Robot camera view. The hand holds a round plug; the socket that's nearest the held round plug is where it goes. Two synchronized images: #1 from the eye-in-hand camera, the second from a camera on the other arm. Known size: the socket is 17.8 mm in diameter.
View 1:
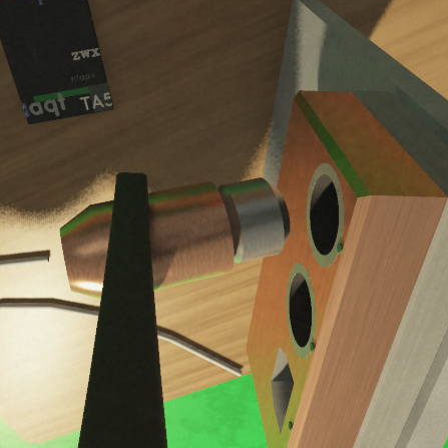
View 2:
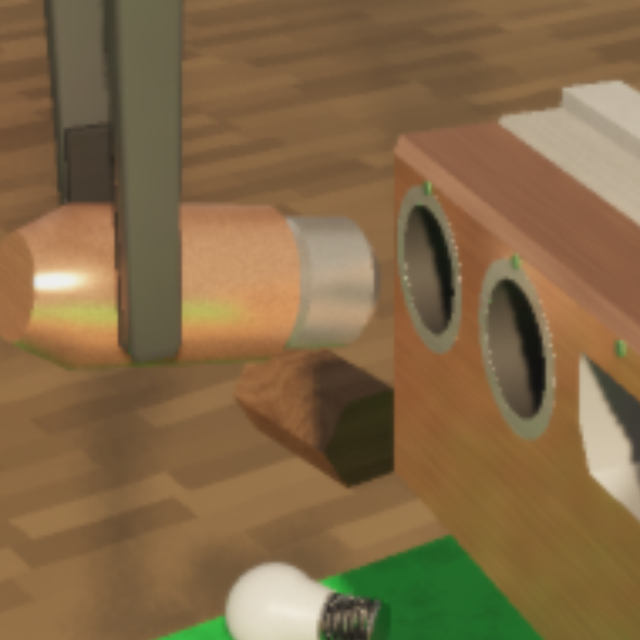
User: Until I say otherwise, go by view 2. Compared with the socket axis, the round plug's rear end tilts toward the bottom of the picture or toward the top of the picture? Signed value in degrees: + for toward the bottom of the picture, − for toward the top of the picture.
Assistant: -8
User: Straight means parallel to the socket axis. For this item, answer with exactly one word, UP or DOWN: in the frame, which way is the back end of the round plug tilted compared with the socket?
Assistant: UP
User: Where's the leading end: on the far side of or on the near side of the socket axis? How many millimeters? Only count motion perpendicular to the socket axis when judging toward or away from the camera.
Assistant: 0 mm
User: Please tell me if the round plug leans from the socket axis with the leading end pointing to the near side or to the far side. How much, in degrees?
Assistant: 12° to the far side
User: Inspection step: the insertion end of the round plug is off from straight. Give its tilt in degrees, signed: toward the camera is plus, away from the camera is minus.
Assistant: -12°
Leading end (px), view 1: (278, 213)
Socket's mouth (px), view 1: (323, 214)
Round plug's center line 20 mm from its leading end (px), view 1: (191, 232)
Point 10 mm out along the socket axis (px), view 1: (278, 213)
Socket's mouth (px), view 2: (428, 269)
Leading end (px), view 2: (356, 281)
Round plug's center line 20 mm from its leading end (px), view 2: (219, 283)
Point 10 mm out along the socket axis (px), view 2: (358, 281)
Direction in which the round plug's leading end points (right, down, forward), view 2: [0.75, 0.06, 0.65]
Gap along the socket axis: 10 mm
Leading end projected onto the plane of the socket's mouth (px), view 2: (428, 269)
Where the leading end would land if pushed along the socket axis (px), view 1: (323, 214)
